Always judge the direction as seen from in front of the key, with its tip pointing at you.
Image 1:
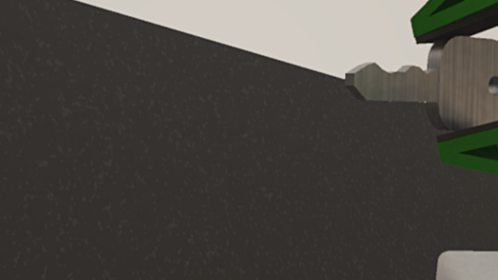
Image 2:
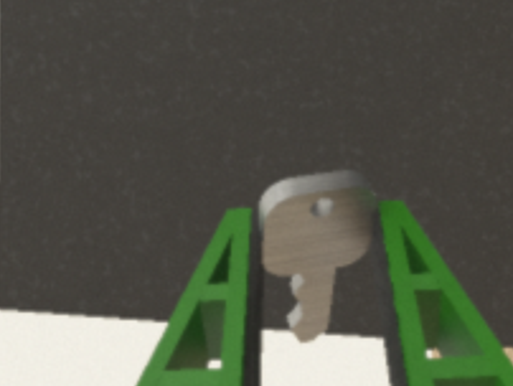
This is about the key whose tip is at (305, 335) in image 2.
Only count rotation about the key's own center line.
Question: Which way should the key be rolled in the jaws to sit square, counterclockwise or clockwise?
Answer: counterclockwise
